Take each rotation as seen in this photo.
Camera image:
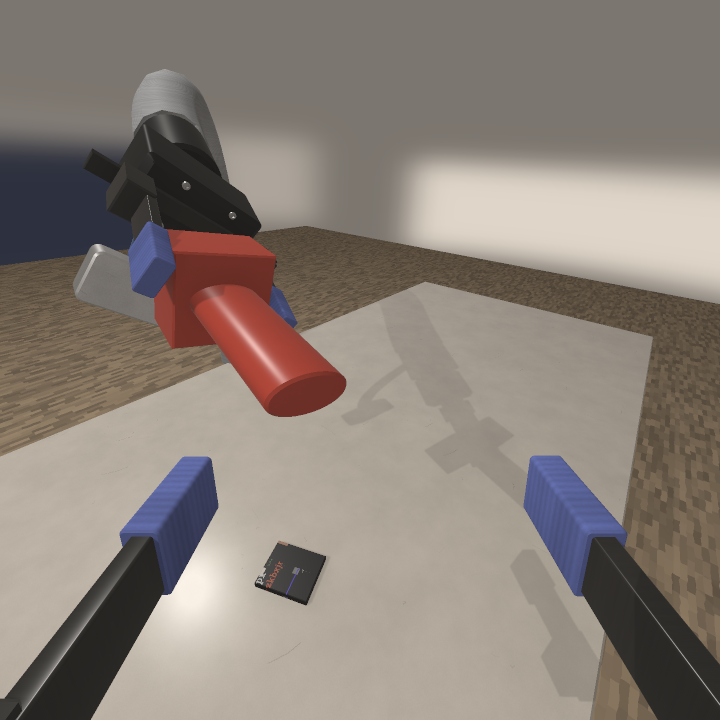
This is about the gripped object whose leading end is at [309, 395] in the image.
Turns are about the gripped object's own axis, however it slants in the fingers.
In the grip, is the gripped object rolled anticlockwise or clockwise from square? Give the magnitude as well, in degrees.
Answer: Anticlockwise, 26°
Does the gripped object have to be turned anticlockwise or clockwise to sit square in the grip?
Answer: Clockwise
